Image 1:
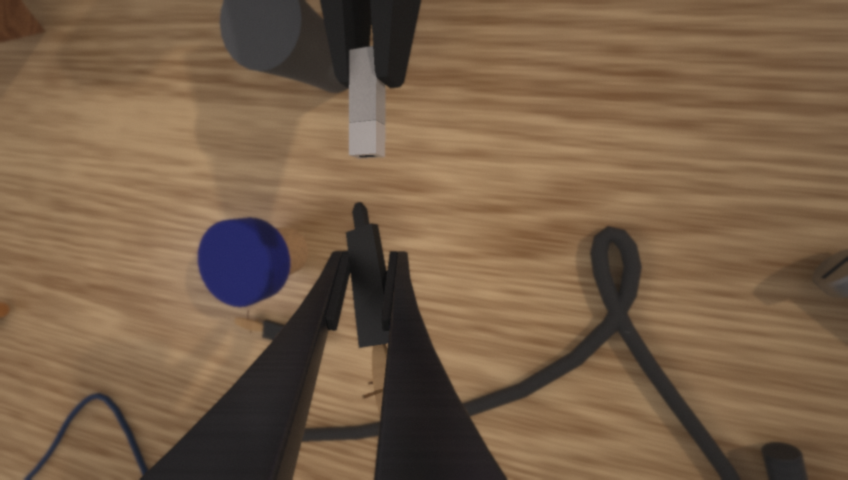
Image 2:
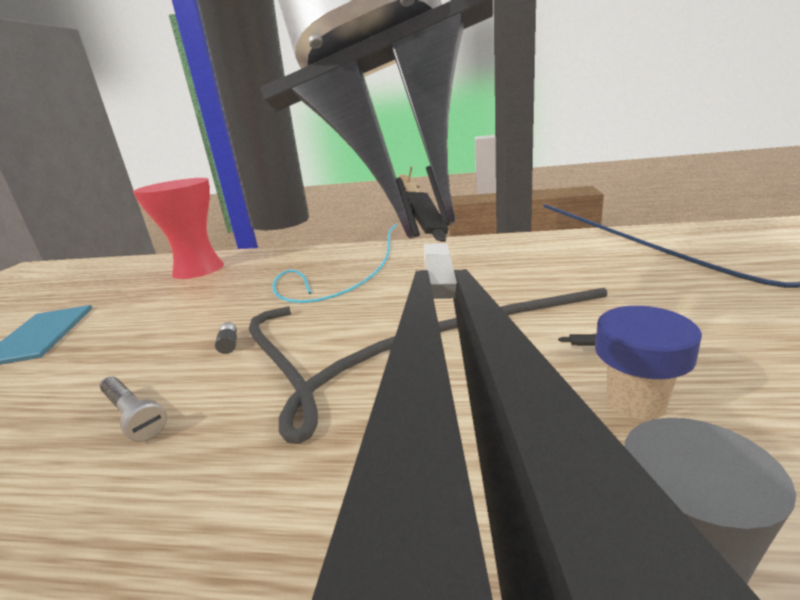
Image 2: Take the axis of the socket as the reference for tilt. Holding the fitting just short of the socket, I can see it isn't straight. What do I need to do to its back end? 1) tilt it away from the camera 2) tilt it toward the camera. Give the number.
1
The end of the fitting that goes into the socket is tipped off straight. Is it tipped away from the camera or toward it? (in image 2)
away
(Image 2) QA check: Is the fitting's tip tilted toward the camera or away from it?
The tip is tilted 11° away from the camera.
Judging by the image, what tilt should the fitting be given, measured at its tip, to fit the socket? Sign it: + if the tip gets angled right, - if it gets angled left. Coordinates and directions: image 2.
-12°
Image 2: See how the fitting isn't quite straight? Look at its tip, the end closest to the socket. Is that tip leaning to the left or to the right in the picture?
Right
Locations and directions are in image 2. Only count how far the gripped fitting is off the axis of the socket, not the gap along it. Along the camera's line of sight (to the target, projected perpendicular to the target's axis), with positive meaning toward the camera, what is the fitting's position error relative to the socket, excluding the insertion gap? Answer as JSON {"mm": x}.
{"mm": -2}
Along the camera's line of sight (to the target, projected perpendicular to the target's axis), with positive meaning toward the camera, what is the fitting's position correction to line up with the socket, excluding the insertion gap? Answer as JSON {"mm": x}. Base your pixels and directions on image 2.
{"mm": 2}
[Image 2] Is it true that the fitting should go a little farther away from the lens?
No
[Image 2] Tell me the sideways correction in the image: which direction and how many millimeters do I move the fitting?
Left, 3 mm
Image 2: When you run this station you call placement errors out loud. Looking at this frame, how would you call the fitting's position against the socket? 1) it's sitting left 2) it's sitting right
2
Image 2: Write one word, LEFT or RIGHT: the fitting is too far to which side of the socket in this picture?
RIGHT
